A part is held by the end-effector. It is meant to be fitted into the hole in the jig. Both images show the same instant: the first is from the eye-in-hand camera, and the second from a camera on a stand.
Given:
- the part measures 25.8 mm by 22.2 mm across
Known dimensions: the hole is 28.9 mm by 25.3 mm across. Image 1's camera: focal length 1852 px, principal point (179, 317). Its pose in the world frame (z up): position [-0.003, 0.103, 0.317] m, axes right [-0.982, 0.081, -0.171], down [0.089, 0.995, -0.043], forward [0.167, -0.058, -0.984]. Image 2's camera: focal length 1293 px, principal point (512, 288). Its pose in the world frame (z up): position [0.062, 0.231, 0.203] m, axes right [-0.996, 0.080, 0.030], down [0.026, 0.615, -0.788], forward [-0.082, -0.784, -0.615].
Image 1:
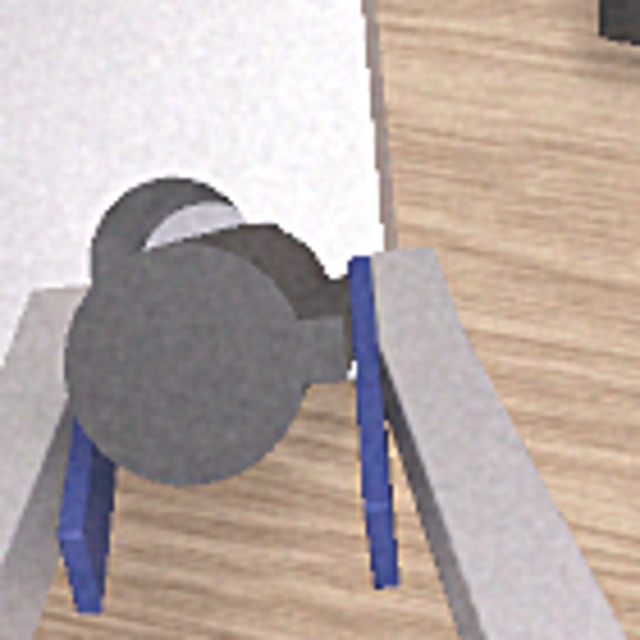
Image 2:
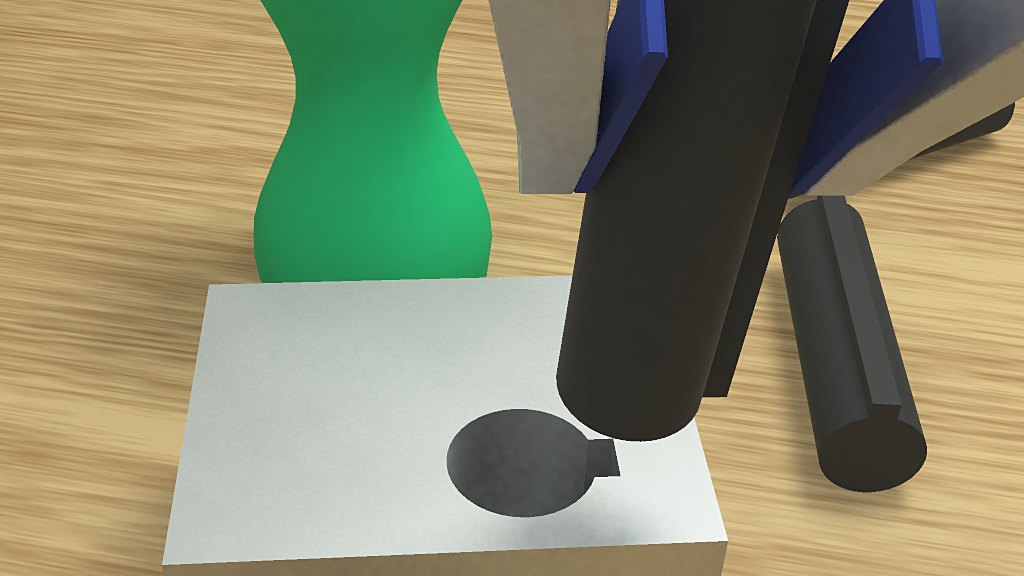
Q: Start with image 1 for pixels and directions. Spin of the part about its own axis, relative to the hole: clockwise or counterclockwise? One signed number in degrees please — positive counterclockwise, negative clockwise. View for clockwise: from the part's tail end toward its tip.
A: +1
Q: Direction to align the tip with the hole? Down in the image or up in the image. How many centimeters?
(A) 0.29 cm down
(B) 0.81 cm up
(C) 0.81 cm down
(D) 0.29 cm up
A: B
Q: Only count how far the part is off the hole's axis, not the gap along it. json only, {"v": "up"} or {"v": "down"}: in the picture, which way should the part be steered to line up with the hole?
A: {"v": "up"}
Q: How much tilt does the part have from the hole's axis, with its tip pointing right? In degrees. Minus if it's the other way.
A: -3
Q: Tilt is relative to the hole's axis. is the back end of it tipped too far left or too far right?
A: right
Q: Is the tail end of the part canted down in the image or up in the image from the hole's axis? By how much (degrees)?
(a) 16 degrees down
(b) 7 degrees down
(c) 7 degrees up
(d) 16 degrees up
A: b
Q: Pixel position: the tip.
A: (251, 306)
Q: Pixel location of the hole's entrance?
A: (171, 261)
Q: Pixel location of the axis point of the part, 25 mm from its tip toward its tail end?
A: (235, 320)
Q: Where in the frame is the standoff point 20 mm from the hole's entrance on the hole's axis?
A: (146, 251)
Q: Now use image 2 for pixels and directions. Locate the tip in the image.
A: (628, 383)
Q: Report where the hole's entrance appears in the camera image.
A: (521, 460)
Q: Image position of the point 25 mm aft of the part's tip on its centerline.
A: (655, 264)
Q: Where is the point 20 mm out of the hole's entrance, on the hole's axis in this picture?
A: (525, 371)
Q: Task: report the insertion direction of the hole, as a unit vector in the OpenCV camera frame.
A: [-0.03, 0.79, 0.62]
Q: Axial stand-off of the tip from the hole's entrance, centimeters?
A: 2.52 cm
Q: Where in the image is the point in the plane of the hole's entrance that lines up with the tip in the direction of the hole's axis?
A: (615, 498)
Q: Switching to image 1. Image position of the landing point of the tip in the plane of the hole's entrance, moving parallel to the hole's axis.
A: (274, 315)
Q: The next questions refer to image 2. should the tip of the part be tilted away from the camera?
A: no
